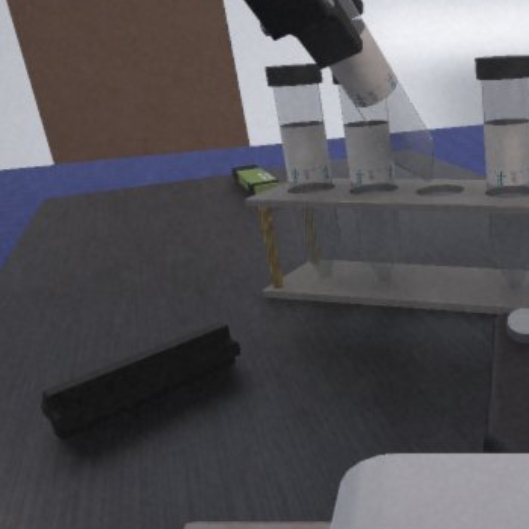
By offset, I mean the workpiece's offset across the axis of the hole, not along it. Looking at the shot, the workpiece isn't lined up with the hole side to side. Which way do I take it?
Right
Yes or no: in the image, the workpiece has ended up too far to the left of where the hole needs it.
Yes
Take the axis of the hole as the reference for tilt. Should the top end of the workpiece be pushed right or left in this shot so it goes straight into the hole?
Right.
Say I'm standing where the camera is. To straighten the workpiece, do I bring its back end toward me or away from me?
Away
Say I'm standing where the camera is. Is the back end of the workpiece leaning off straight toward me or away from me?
Toward
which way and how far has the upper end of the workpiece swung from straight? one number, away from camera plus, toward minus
-28°
